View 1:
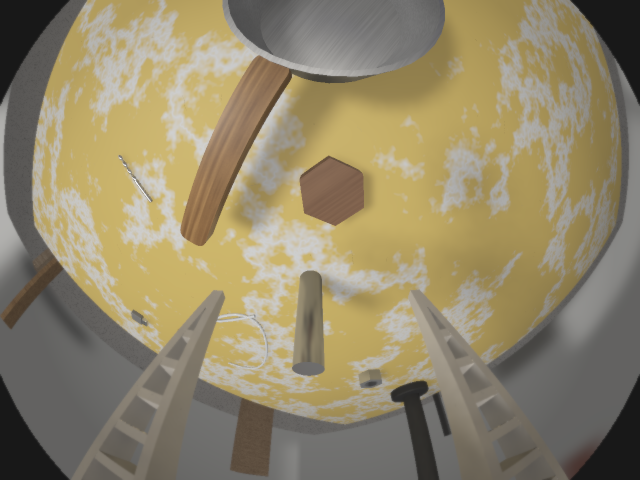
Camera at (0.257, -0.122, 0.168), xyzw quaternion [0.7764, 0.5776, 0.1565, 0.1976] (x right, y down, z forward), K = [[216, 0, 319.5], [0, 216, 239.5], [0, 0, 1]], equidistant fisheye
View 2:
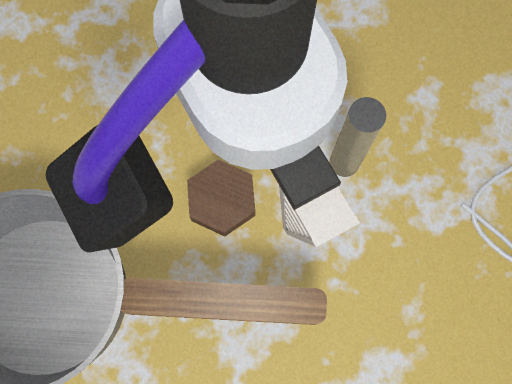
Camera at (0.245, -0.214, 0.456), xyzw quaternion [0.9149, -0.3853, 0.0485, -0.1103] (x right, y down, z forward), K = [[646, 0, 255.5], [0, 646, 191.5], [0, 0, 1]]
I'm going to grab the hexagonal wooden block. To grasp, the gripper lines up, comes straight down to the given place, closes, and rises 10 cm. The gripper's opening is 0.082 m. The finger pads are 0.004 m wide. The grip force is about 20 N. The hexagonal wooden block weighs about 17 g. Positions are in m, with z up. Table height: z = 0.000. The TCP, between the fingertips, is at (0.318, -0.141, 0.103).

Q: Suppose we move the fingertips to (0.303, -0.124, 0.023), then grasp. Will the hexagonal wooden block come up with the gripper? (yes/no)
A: no

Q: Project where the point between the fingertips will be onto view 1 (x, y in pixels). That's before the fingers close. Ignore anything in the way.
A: (333, 194)
